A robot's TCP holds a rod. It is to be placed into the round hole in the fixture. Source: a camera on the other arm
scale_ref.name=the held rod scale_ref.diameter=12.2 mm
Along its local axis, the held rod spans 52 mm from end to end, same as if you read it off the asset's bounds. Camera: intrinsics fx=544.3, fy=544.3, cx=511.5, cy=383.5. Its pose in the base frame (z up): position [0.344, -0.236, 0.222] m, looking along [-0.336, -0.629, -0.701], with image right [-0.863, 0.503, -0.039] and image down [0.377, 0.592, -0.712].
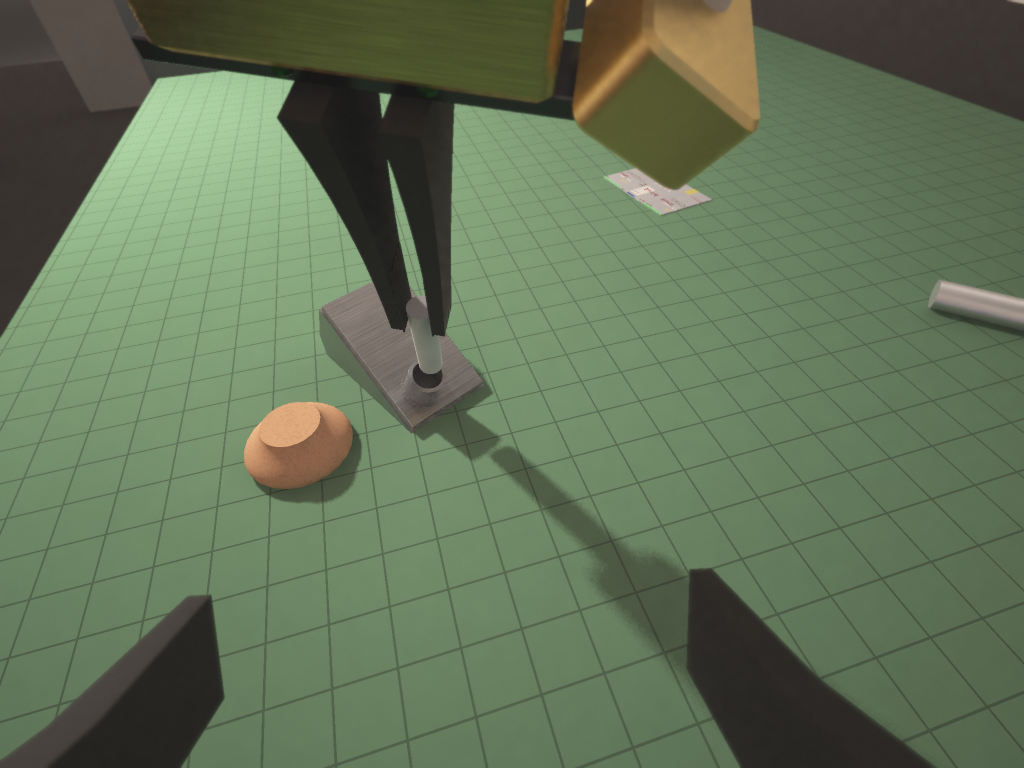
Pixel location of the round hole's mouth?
(427, 374)
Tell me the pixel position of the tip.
(430, 363)
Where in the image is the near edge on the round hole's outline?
(422, 387)
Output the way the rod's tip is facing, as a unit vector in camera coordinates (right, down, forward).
[-0.05, 0.43, 0.90]
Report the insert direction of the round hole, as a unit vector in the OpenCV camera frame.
[-0.30, 0.38, 0.88]
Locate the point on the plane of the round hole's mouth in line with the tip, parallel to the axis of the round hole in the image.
(429, 366)
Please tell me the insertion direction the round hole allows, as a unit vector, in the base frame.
[0.11, -0.48, -0.87]
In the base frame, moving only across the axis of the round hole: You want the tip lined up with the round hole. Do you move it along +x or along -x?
+x
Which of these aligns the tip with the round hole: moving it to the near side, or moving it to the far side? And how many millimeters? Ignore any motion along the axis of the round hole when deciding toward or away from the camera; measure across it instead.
5 mm to the near side
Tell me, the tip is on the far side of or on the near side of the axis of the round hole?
far side
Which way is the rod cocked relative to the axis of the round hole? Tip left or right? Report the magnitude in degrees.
15° right
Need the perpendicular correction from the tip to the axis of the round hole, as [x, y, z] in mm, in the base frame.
[2.8, 3.4, -1.5]
